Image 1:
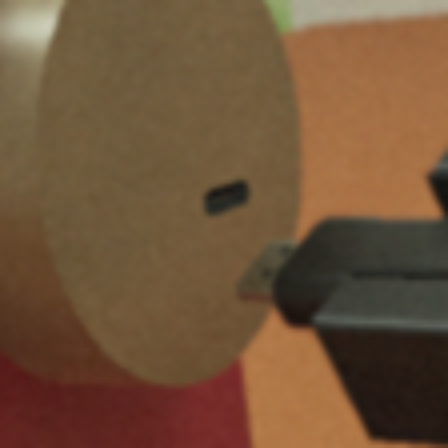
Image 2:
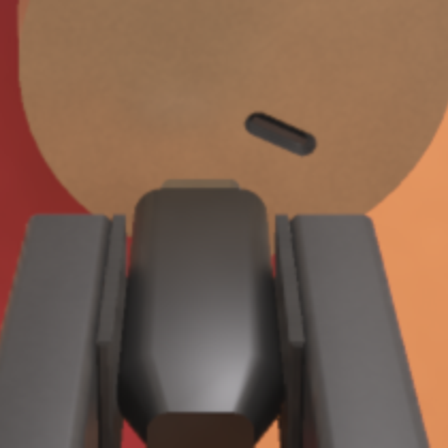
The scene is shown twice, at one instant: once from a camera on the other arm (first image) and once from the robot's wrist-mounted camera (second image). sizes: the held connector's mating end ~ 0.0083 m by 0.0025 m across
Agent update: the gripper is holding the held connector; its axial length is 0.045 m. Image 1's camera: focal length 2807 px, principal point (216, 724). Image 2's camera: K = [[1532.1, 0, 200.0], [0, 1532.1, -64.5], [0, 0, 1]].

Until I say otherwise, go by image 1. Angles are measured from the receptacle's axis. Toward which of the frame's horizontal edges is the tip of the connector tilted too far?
Toward the top edge
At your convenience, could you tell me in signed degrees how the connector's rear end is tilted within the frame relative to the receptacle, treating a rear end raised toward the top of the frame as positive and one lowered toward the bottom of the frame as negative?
-2°
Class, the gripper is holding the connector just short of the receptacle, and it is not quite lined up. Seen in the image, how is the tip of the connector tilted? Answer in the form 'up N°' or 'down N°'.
up 2°
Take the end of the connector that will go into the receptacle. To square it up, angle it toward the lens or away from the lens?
Toward the lens
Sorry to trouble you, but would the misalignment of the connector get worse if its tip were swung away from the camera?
Yes
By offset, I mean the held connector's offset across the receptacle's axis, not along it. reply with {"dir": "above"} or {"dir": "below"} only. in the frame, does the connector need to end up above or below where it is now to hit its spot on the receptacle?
{"dir": "above"}
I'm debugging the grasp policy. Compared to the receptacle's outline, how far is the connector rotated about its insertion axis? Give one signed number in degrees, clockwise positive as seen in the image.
-28°
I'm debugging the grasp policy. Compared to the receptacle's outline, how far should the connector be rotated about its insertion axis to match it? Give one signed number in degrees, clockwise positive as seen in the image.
28°
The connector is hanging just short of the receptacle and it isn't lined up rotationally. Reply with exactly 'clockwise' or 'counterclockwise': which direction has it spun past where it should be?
counterclockwise
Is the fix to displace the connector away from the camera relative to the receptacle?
Yes
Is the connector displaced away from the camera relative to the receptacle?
No
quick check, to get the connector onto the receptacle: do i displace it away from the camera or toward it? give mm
away from the camera, 6.4 mm
